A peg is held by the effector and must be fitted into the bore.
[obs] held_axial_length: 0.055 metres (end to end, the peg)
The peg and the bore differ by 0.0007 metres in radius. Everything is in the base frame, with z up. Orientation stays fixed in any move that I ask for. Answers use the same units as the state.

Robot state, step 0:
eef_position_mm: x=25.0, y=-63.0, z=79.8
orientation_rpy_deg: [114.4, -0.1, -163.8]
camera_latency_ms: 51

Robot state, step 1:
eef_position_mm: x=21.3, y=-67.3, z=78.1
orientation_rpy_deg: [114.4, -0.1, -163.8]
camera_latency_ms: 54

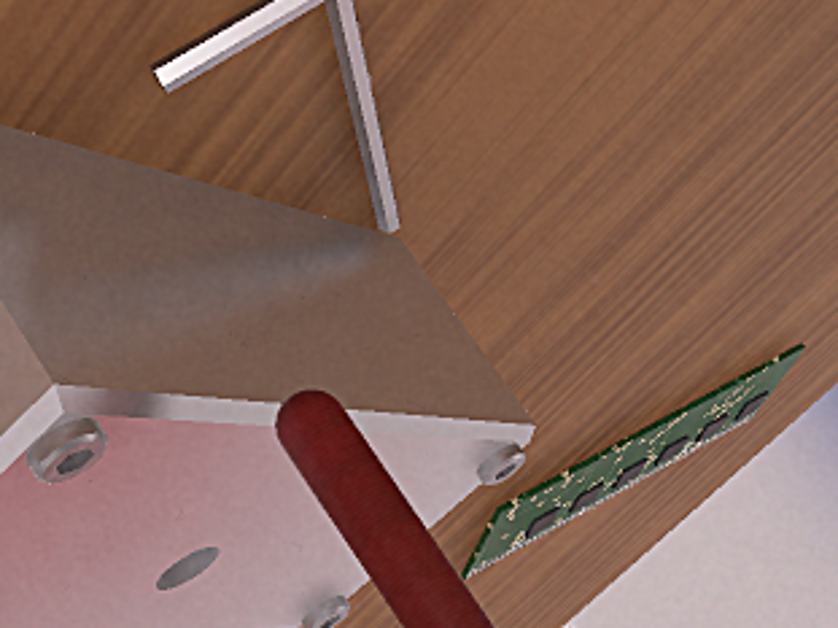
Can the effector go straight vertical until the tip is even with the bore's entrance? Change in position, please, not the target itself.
x=0.0, y=0.0, z=-3.4
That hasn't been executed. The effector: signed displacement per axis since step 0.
x=-3.7, y=-4.3, z=-1.7
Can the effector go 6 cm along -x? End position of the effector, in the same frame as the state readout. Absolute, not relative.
x=-38.7, y=-67.3, z=78.1
